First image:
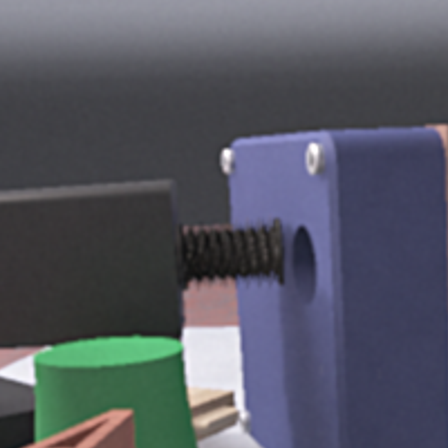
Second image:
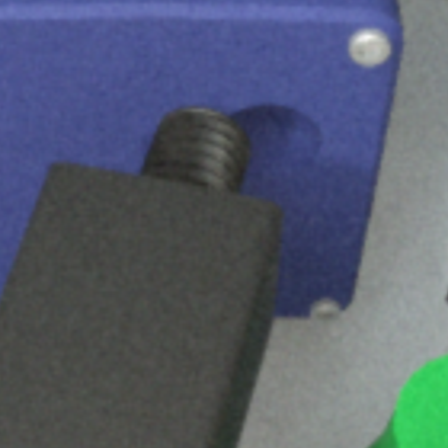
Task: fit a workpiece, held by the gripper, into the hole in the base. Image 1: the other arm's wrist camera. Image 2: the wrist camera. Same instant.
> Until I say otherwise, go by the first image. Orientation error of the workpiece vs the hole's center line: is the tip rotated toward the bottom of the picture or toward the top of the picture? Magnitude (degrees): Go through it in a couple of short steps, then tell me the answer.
Tip at (282, 251)
50 mm back along its center line: (53, 264)
If it were straight, that would be at (51, 268)
The difference has a component of 4.6 px toward the top of the picture
At about 4.73 px/mm, that's 4.6 / 4.73 = 1.0 mm
Its tail end leans asin(1.0 / 50) = 1° that way, so its tip points toward the bottom of the picture
Answer: down, 1 degree
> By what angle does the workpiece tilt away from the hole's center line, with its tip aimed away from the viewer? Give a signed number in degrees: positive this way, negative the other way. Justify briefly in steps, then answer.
If it were straight, the workpiece would be seen about 74° from end-on
It's seen about 86° from end-on
Its tail end leans 86 - 74 = 12° away from the viewer, so its tip points toward the viewer
Answer: -12
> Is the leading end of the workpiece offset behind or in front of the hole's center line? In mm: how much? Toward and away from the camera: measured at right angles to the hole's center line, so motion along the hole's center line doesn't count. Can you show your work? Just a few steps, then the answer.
The first image: tip at (282, 251), hole at (304, 265)
The second image: tip at (204, 138), hole at (268, 141)
Let g be the gap along the axis, d the offset away from the first image's camera, and s the offset downward in the first image
s ≈ -3.4 mm
In the first image it looks 4.7 mm out along the axis: 0.95 g + 0.3 d = 4.7
In the second image it looks -10.0 mm across the axis (right is positive): -1.0 d + 0.04 s = -10.0
Solving: g = 1.8 mm, d = 9.9 mm
Answer: behind, 9.9 mm
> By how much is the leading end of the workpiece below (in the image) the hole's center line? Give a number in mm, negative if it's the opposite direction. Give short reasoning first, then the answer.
Tip at (282, 251), hole at (304, 265)
Gap along the axis ≈ 1.8 mm
Pushed straight in, it lands at (289, 250)
Its miss has a component of 15.3 px toward the top of the picture
Scale that way ≈ 4.57 px/mm
Offset = 15.3 / 4.57 = 3.3 mm
Answer: -3.3
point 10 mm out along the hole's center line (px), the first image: (259, 268)
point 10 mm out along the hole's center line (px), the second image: (269, 189)
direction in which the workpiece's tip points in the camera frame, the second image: [0.26, -0.85, 0.46]
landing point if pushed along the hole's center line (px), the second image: (204, 130)
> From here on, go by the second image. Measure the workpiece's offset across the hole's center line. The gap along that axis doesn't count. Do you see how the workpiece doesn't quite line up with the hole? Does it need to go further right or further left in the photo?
It needs to go further right.
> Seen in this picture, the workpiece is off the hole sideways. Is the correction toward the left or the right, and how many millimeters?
Toward the right, 10.1 mm
